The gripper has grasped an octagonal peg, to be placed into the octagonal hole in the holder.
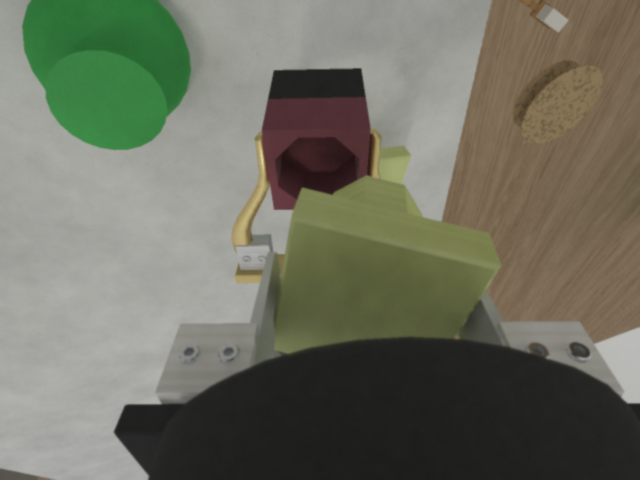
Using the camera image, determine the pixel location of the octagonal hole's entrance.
(317, 173)
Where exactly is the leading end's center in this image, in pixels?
(372, 219)
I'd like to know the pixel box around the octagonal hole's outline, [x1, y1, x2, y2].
[275, 137, 359, 203]
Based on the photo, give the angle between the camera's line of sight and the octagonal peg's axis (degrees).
32 degrees
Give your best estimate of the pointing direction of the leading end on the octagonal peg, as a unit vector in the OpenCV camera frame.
[0.14, -0.57, 0.81]
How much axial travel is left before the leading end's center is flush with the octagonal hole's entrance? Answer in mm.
25.0 mm
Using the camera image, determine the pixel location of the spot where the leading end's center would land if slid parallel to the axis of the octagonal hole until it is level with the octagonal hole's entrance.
(367, 175)
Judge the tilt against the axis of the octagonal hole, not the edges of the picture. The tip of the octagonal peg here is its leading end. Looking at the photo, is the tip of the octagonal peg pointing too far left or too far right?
It's pointing too far right.
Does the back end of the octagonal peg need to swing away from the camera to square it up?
Yes
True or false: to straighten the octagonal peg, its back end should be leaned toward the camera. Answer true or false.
false
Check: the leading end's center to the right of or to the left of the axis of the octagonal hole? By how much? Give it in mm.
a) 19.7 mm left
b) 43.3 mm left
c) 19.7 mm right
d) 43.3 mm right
c
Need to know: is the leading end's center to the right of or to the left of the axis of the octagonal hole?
Right
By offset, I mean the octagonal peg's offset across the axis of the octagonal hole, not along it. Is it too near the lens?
No
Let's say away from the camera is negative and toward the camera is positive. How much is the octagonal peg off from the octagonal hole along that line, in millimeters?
-2.7 mm
